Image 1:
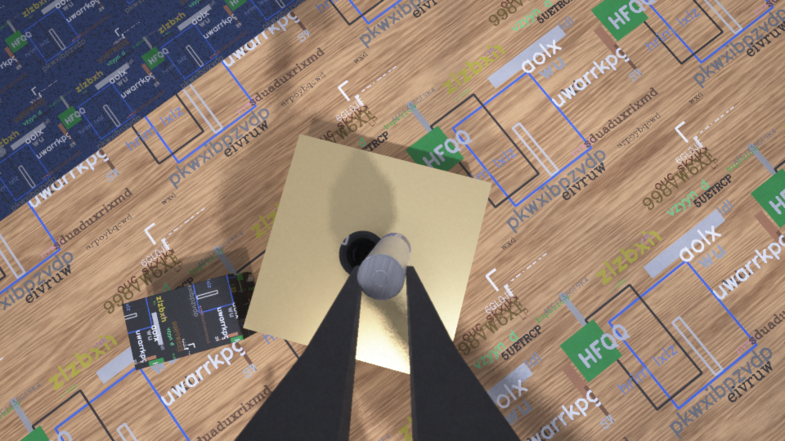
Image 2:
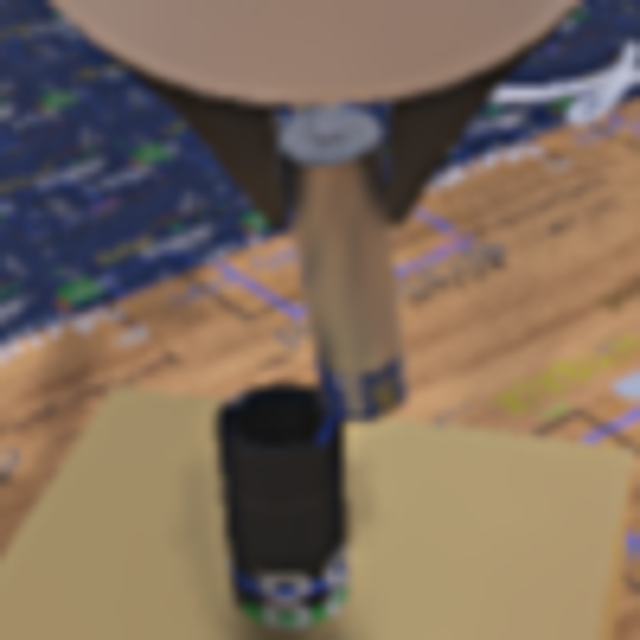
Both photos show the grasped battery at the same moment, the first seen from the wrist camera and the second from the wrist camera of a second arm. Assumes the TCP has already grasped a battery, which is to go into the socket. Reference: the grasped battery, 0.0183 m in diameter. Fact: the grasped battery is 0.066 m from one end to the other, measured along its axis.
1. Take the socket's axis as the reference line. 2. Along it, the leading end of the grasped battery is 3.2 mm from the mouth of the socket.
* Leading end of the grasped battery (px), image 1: (394, 248)
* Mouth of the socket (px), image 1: (362, 254)
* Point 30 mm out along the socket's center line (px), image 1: (356, 254)
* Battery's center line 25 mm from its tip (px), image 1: (390, 257)
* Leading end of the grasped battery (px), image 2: (364, 392)
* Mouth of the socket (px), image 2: (278, 415)
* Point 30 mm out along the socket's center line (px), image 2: (269, 289)
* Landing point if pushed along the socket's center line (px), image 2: (364, 405)
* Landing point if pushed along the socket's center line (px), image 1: (394, 249)

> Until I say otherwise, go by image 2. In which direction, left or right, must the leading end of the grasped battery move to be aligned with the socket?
Left

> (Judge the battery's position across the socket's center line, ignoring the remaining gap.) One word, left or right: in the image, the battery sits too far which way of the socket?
right

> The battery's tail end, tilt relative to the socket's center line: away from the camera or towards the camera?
Towards

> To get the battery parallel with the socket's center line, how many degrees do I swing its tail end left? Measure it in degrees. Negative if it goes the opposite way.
-4

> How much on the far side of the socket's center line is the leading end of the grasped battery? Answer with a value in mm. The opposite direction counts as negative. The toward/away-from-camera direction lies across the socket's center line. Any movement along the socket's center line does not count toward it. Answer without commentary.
2

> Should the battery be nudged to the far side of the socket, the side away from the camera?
No

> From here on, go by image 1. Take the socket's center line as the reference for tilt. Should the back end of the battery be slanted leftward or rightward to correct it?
It should be slanted rightward.
